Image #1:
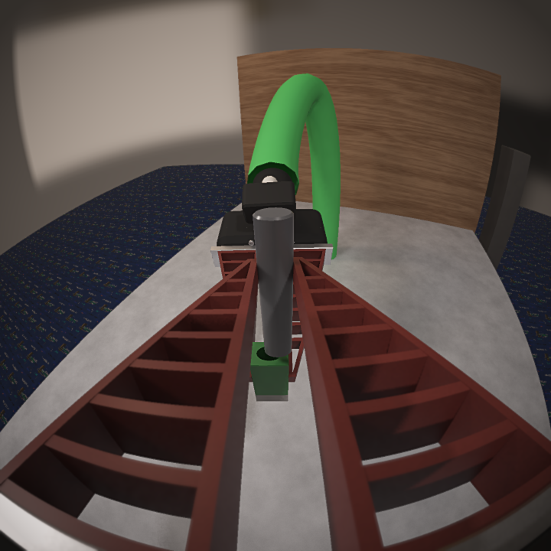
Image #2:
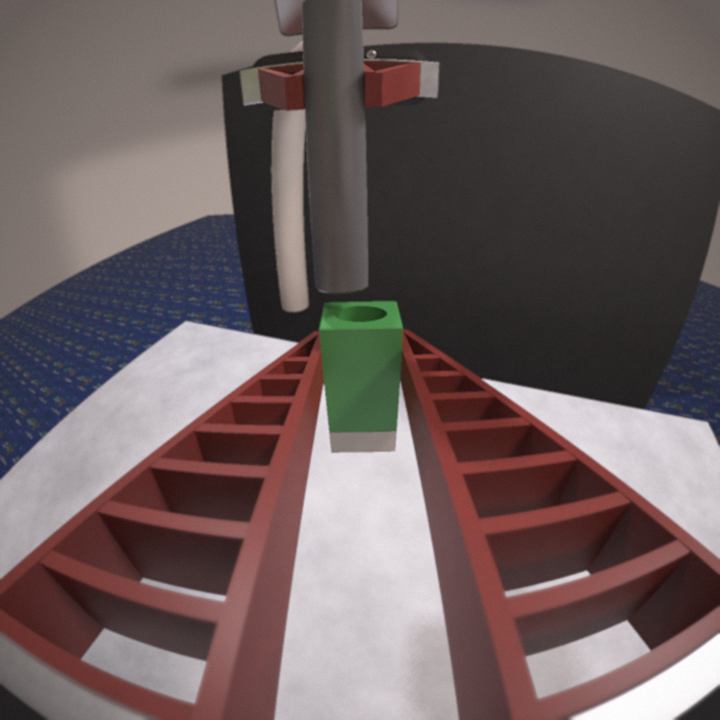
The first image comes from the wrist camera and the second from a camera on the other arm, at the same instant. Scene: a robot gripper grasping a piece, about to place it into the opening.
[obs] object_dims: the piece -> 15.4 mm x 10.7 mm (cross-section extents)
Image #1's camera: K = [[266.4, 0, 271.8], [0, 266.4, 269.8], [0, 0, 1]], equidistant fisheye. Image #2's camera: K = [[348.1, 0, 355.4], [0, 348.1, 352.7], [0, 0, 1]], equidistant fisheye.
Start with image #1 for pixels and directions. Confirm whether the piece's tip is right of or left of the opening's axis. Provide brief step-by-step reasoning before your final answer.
Tip at (278, 350), opening at (269, 353)
Gap along the axis ≈ 7.1 mm
Pushed straight in, it lands at (278, 357)
Its miss has a component of 8.7 px right
Scale that way ≈ 1.68 px/mm
Offset = 8.7 / 1.68 = 5.2 mm
Final answer: Right
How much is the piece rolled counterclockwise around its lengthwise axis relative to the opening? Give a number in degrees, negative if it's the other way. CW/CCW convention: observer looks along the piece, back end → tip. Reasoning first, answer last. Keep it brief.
Across its tip, its midline runs from (266, 350) to (290, 349)
Matched to the opening, that would run from (266, 350) to (290, 350)
So it's rolled about 1° counterclockwise
Final answer: +1
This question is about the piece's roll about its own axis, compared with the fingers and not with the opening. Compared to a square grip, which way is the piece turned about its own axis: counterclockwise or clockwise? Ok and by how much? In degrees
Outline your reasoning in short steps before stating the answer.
Across its tip, its midline runs from (266, 350) to (290, 349)
Square in the fingers, that would run from (266, 350) to (290, 349)
So it's rolled about 0°
Final answer: 0°
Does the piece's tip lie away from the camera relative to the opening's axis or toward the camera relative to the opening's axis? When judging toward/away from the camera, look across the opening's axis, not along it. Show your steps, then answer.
Image #1: tip at (278, 350), opening at (269, 353)
Image #2: tip at (341, 287), opening at (360, 313)
Let g be the gap along the axis, d the offset away from image #1's camera, and s the offset to the right in image #1
s ≈ 5.2 mm
In image #1 it looks 1.3 mm out along the axis: 0.58 g + 0.81 d - 0.02 s = 1.3
In image #2 it looks 7.7 mm out along the axis: 0.9 g - 0.43 d - 0.02 s = 7.7
Solving: g = 7.1 mm, d = -3.3 mm
Final answer: Toward
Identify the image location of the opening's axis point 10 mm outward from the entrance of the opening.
(268, 343)
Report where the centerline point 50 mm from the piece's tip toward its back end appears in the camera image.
(275, 283)
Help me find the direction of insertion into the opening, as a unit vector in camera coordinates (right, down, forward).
[0.04, 0.80, 0.60]
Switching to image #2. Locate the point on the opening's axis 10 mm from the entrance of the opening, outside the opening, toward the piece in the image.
(359, 281)
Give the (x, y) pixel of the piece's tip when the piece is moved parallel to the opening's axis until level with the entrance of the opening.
(342, 309)
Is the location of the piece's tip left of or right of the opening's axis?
Left
